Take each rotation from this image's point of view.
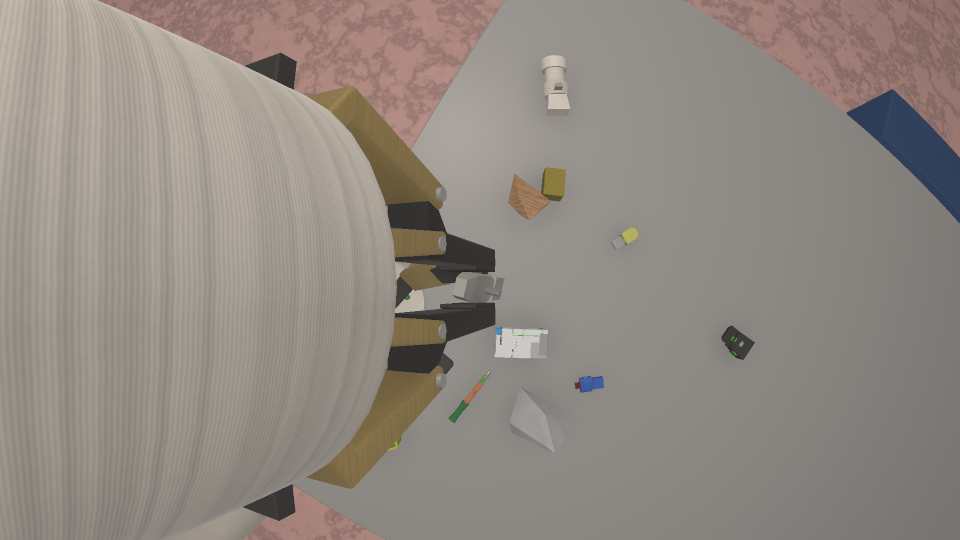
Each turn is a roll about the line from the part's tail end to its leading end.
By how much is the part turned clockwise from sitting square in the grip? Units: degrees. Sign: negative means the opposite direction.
14

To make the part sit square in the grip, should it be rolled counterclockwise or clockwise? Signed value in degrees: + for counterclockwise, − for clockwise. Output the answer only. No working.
14
